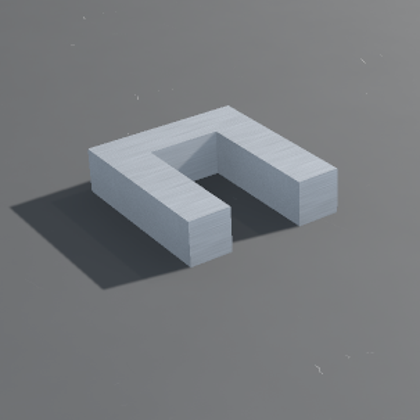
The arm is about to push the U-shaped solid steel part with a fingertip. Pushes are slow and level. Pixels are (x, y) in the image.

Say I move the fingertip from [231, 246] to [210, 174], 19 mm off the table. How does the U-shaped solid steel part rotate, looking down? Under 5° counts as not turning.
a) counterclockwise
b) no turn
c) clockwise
b
